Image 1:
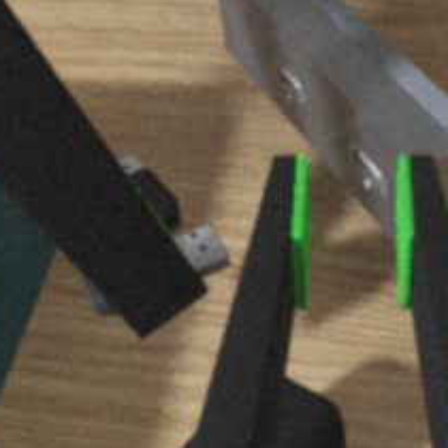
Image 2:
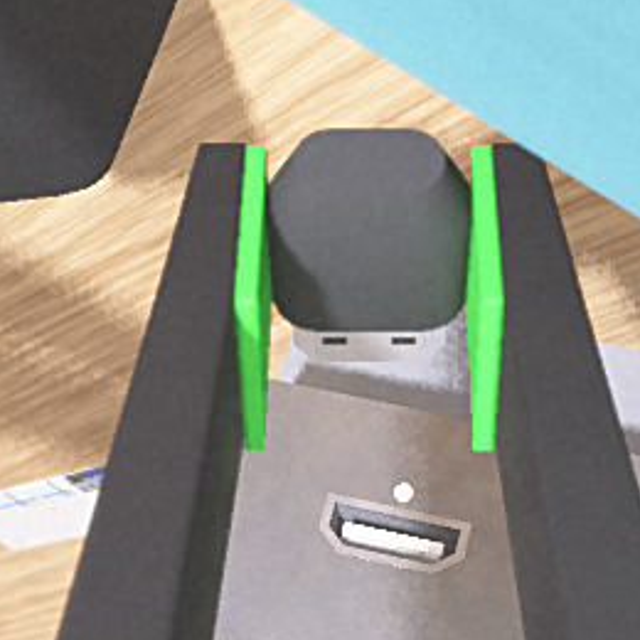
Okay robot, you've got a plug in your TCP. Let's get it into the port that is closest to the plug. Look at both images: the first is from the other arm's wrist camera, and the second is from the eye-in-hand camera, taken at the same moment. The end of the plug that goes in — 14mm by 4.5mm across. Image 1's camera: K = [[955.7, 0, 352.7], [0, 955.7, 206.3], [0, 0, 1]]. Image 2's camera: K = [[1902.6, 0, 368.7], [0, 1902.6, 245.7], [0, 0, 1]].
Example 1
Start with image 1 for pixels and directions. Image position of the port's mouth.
[367, 167]

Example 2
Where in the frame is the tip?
[218, 242]

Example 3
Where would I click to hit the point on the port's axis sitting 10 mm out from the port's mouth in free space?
[330, 183]

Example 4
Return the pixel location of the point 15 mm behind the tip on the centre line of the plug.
[154, 268]

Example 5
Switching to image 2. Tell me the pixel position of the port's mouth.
[392, 535]

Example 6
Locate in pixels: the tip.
[369, 342]

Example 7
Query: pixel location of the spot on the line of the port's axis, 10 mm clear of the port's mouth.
[389, 496]

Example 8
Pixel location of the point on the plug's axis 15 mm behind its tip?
[369, 256]

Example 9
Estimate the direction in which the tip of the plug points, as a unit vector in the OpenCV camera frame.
[0.00, 0.53, 0.85]

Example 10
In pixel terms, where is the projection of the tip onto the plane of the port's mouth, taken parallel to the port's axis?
[382, 520]

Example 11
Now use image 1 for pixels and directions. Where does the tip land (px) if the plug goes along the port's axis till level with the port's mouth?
[371, 175]

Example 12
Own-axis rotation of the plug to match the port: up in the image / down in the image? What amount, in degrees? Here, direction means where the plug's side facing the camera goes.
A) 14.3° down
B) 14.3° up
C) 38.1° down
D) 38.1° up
A

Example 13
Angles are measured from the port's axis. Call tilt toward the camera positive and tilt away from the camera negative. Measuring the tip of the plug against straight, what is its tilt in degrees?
+1.6°
